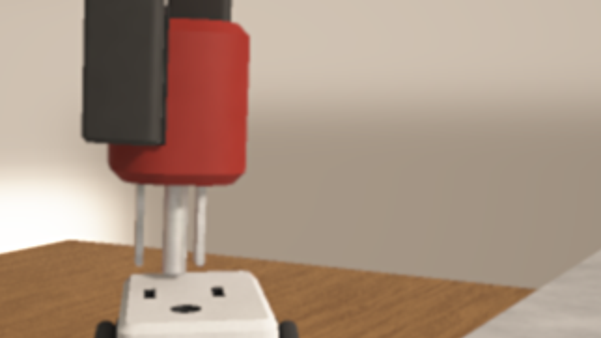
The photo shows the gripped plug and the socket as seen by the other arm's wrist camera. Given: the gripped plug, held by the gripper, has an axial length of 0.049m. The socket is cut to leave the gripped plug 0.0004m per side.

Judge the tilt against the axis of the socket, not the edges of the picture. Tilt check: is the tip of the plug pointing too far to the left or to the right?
left
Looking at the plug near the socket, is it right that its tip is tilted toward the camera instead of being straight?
Yes
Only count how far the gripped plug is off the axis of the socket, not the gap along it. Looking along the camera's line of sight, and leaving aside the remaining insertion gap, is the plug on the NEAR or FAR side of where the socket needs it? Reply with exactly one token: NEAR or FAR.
FAR
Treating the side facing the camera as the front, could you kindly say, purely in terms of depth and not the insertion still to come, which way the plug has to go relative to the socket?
Toward the front
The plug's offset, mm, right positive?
-2.6 mm
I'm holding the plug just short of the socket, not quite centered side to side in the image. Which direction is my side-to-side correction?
Rightward.
